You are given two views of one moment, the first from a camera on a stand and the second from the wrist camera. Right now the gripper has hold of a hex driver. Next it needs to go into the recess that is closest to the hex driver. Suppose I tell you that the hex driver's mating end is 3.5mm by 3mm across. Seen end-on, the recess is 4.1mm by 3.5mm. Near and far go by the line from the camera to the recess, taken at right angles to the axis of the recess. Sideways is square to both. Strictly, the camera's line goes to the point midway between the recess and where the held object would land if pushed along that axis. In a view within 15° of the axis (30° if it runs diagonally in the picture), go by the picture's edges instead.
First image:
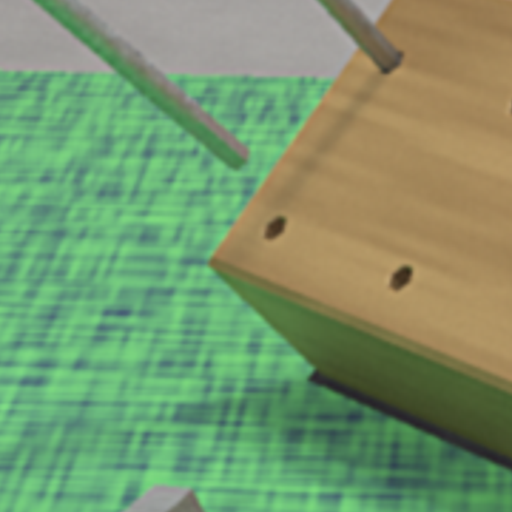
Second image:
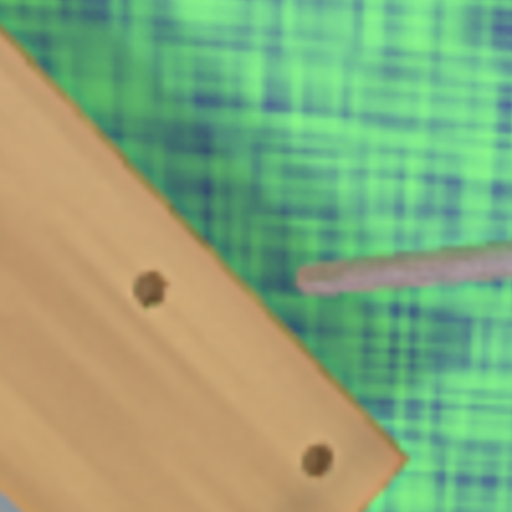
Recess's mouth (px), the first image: (399, 277)
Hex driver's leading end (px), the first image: (240, 159)
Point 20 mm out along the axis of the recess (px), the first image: (311, 187)
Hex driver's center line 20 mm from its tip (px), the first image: (139, 72)
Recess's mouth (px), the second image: (151, 288)
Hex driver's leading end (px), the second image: (309, 278)
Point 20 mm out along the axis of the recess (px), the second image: (232, 299)
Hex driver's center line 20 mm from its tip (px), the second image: (410, 268)
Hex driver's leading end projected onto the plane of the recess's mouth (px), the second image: (179, 264)
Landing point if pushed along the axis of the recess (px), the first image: (381, 301)

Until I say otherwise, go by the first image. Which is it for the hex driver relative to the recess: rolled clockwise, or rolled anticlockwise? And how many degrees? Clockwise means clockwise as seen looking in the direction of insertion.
Can't tell exactly from this view: somewhere between 32.0 degrees clockwise and 7.0 degrees anticlockwise. I'd look again from closer, or from another side.

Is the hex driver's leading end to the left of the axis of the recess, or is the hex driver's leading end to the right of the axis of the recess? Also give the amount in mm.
3.9 mm left

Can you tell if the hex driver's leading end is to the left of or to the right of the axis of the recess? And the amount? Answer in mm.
3.9 mm left

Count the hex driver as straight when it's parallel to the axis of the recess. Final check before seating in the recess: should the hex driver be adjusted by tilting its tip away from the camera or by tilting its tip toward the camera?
It should be adjusted by tilting its tip 4.4° toward the camera.

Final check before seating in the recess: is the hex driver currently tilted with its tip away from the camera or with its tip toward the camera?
It is tilted with its tip 4.4° away from the camera.
